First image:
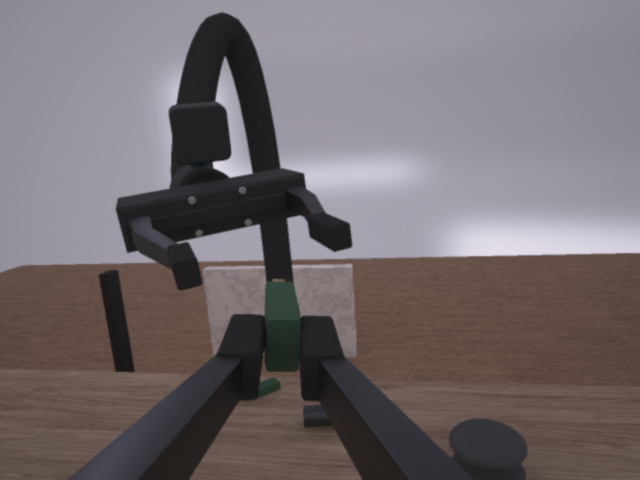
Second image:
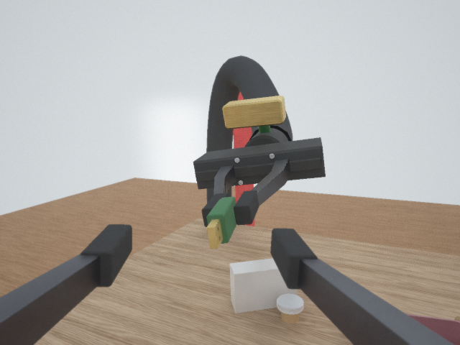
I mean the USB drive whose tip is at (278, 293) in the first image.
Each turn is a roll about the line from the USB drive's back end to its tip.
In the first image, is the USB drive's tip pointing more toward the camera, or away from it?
Away
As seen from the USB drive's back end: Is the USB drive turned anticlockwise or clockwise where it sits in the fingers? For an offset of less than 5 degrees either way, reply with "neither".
neither
